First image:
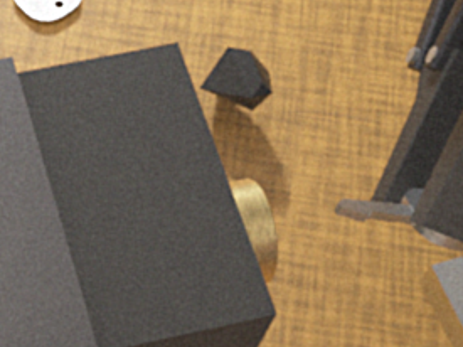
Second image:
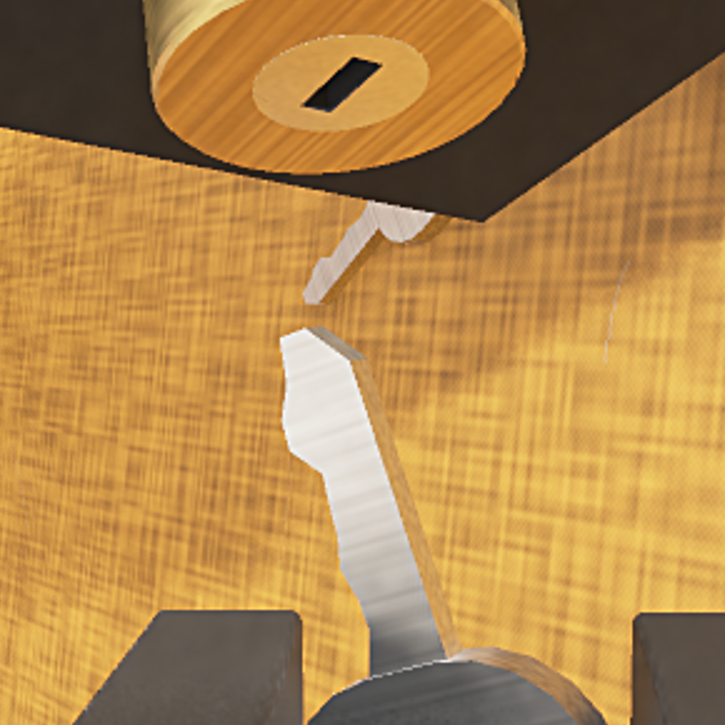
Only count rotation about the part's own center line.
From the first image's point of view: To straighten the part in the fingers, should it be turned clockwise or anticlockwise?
anticlockwise
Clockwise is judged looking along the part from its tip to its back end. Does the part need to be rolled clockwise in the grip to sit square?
no
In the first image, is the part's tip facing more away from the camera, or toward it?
toward
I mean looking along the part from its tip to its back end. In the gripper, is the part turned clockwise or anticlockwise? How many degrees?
25° clockwise
